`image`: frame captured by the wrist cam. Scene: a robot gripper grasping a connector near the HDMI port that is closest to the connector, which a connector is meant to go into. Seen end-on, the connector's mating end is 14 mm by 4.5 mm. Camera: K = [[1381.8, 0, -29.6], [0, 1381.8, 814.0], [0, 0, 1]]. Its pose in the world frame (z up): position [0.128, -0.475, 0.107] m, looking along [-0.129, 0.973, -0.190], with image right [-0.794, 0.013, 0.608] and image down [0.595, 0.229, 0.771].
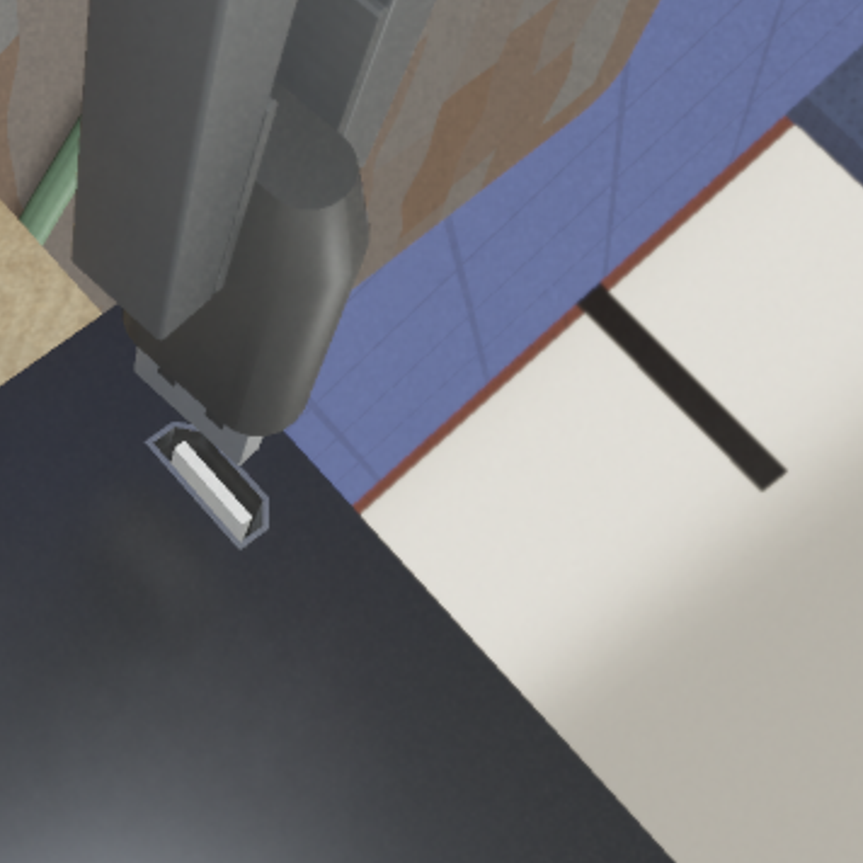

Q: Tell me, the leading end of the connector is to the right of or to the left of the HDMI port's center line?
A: left

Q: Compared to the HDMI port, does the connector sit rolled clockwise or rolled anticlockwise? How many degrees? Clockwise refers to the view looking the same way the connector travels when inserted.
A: 6.1° anticlockwise

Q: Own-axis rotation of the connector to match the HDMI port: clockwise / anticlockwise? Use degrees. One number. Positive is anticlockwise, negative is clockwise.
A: -6.1

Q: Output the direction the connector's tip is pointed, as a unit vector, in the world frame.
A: [-0.04, 1.00, 0.00]

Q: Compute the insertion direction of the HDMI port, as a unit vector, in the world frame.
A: [0.00, 1.00, 0.00]

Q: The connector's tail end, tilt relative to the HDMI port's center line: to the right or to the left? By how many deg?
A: 1.1° left

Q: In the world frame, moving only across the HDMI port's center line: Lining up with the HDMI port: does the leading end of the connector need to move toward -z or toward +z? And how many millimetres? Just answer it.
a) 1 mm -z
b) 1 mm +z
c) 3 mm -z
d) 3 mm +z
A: d

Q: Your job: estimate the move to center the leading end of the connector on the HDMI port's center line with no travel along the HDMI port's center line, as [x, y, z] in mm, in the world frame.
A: [-2.2, 0.0, 2.6]

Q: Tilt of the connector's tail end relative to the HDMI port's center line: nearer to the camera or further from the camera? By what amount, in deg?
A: 1.8° nearer

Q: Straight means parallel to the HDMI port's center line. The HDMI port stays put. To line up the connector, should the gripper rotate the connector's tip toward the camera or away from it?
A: Rotate the tip 1.8° toward the camera.

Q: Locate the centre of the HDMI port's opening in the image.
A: (214,479)

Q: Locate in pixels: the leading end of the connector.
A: (202,404)

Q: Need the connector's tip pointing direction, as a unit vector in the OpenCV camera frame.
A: [0.04, 0.21, 0.98]

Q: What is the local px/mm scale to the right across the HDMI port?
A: 9.5

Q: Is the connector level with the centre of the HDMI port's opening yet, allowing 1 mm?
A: no

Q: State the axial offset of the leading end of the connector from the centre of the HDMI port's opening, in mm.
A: 14

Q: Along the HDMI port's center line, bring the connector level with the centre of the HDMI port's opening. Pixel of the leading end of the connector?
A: (182,472)
